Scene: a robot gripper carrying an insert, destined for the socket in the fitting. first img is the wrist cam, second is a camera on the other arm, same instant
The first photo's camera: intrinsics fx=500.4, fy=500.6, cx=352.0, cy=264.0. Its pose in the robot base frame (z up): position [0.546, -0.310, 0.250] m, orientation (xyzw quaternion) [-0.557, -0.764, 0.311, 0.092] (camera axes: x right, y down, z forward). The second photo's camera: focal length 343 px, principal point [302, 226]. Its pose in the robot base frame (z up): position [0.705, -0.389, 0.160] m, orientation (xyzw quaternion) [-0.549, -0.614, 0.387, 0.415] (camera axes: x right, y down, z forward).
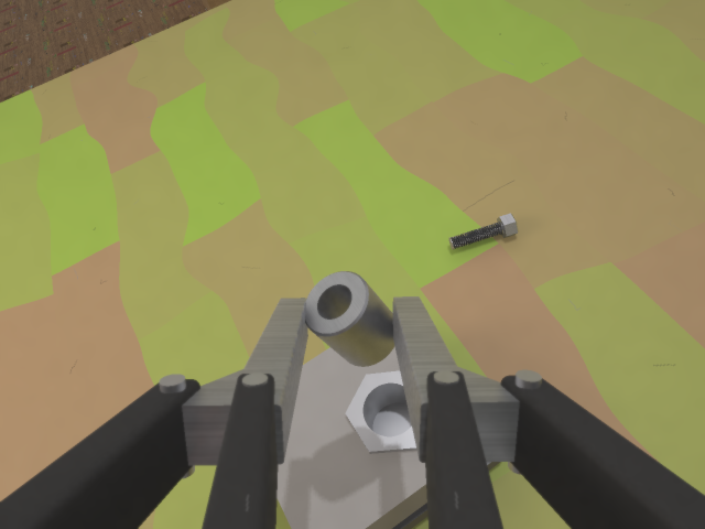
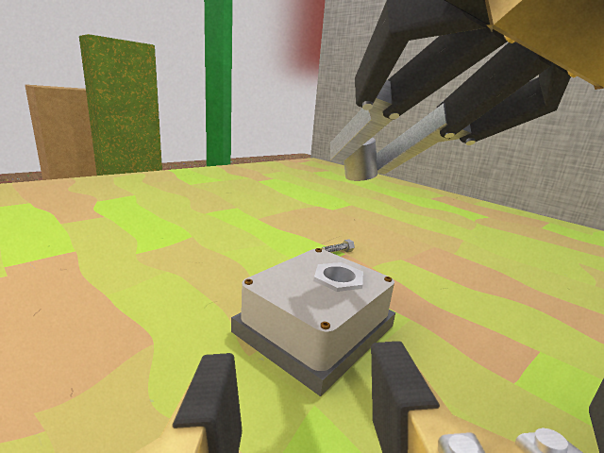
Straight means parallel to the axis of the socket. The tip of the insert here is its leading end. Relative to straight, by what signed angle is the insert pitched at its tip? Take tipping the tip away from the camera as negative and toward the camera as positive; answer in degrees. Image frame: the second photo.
-8°
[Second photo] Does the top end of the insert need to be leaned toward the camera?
No
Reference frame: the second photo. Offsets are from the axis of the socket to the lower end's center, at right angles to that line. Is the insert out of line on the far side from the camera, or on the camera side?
On the camera side, 1.0 mm.
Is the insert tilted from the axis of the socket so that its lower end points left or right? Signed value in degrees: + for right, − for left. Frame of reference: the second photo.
12
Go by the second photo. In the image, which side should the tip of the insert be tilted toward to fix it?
Left
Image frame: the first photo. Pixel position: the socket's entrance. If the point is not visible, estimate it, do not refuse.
[389, 409]
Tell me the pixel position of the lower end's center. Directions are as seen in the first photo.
[368, 335]
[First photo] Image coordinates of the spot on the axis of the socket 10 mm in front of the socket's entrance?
[386, 400]
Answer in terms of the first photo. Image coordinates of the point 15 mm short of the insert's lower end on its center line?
[346, 313]
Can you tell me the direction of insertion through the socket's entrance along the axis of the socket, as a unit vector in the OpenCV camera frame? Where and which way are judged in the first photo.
[0.21, 0.58, 0.79]
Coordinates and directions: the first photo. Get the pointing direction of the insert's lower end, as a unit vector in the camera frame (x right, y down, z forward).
[0.44, 0.52, 0.73]
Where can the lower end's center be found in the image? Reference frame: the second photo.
[361, 175]
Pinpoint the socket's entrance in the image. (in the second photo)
[339, 274]
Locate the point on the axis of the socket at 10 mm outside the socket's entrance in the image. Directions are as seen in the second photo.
[341, 261]
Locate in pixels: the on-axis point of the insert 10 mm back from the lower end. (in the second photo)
[360, 160]
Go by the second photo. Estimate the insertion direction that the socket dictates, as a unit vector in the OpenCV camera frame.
[-0.08, 0.93, 0.36]
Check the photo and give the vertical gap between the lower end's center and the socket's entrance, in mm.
72.5
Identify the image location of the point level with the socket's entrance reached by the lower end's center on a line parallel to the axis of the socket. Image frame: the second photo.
[346, 275]
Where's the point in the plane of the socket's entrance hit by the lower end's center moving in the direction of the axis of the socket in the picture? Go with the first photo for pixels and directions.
[399, 416]
